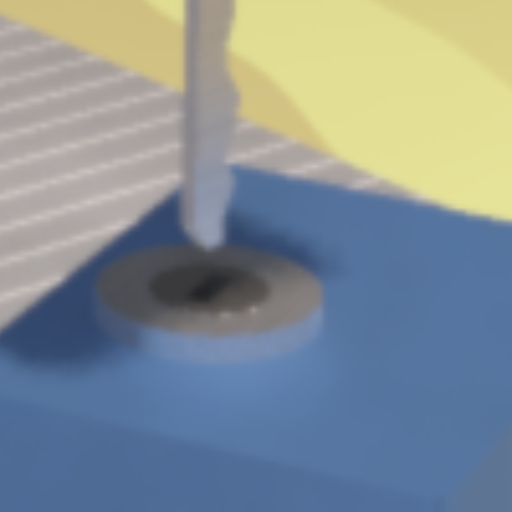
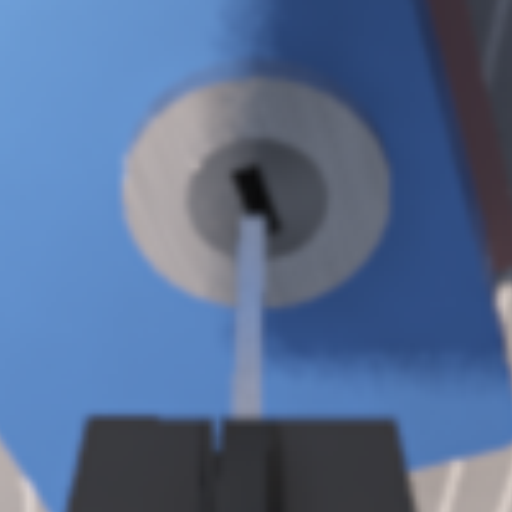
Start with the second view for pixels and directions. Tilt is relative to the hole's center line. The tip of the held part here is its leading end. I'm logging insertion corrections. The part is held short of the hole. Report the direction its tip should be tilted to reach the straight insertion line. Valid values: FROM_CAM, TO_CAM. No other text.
TO_CAM
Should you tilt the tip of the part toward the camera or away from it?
toward
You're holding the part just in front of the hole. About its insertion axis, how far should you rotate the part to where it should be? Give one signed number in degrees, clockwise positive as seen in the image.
-19.3°
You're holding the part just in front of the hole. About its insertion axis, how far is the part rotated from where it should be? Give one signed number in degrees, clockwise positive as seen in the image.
+19.3°
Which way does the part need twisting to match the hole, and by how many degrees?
Counterclockwise, 19.3°
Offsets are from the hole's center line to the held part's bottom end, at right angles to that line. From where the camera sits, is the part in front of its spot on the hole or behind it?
in front
